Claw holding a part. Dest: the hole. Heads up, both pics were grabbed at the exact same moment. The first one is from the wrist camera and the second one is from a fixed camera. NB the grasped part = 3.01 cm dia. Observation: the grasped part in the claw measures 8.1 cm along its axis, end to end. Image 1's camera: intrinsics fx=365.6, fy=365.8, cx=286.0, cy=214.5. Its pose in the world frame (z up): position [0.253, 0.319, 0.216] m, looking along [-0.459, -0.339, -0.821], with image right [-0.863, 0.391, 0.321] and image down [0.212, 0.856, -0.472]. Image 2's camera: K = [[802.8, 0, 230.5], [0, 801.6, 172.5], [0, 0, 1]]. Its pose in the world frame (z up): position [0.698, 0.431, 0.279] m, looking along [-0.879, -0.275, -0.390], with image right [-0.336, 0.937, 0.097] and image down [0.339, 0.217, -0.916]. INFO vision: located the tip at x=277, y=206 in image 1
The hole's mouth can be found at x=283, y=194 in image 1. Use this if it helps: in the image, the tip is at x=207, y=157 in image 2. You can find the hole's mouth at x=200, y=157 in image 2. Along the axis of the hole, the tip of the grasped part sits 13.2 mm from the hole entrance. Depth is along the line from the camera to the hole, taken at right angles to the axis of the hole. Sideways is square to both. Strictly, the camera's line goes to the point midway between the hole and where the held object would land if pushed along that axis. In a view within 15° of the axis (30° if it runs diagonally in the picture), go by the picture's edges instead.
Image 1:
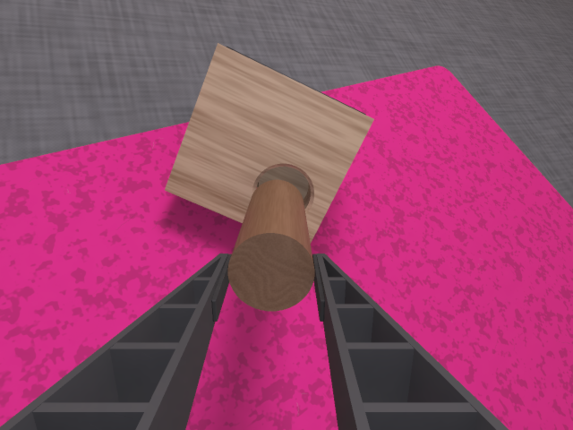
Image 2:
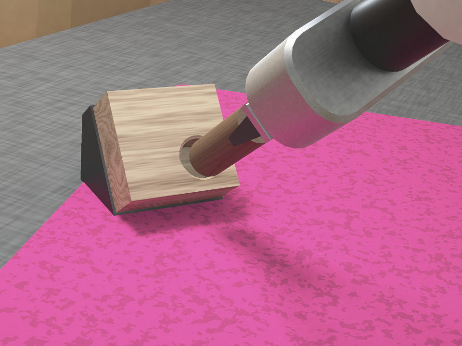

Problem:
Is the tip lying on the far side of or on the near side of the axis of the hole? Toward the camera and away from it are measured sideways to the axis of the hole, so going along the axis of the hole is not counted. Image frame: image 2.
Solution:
Near side

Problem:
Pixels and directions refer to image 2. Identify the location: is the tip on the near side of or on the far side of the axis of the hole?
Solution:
Near side
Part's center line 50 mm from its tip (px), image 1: x=274, y=240
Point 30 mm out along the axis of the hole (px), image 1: x=282, y=209
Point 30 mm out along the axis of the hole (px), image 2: x=217, y=145
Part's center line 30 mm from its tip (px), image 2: x=224, y=145
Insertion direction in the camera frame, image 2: [-0.44, 0.28, 0.85]
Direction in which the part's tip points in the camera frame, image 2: [-0.44, 0.28, 0.85]
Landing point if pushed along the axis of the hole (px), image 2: x=200, y=162
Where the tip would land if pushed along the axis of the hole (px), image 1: x=277, y=199

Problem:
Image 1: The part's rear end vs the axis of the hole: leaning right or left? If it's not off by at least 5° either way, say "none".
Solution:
none

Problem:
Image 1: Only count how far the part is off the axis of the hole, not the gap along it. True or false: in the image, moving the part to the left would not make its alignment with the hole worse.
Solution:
False

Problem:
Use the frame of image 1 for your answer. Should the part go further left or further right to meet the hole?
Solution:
right
